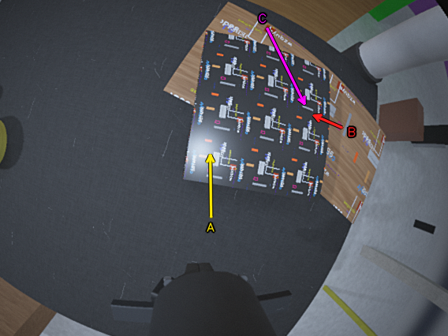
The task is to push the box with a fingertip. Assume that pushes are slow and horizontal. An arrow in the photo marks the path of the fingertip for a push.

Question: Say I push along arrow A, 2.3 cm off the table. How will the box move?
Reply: It slides, and turns clockwise by about 10° (seen from above).
